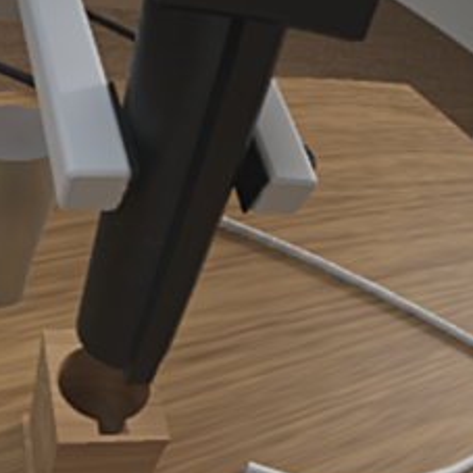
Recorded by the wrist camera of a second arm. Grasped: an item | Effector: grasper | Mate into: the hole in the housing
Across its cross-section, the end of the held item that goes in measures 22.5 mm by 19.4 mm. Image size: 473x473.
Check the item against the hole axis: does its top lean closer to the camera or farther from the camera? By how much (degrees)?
0 degrees
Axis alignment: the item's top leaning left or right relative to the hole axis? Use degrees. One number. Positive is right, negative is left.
1
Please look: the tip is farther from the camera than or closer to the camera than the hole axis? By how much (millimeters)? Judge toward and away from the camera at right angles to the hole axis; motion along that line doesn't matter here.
1.0 mm farther
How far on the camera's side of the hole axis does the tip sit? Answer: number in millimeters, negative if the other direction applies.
-1.0
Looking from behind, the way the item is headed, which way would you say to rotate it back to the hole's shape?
Clockwise.
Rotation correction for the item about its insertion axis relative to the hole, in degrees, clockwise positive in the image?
+3
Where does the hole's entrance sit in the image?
(104, 381)
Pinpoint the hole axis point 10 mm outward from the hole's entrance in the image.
(112, 352)
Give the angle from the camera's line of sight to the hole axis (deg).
38
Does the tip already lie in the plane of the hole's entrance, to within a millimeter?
No
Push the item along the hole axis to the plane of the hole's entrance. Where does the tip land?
(109, 379)
